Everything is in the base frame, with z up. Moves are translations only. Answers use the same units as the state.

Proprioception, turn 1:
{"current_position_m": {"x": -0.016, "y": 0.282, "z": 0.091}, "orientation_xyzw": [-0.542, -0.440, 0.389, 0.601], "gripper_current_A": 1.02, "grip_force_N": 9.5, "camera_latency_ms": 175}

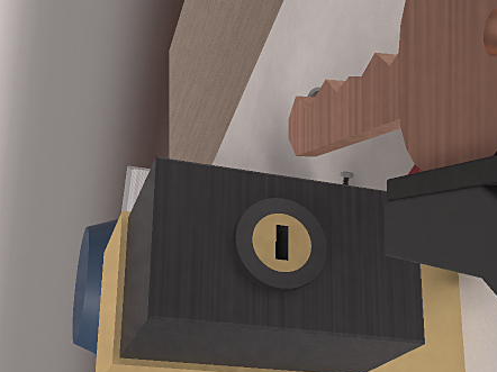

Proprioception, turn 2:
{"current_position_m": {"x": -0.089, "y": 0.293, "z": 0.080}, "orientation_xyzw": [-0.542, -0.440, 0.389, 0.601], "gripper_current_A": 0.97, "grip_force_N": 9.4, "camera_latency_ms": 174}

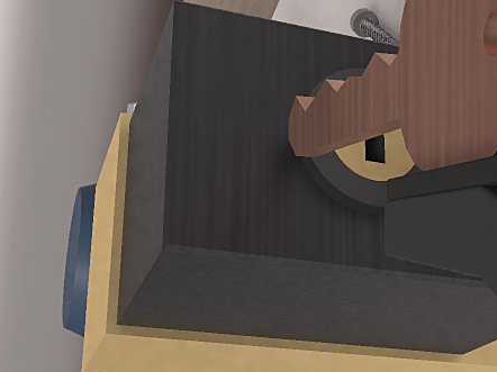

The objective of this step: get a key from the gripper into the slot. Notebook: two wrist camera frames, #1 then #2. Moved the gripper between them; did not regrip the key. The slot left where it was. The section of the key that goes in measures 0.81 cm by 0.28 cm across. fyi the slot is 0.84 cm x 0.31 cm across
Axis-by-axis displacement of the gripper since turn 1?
{"x": -0.073, "y": 0.011, "z": -0.011}
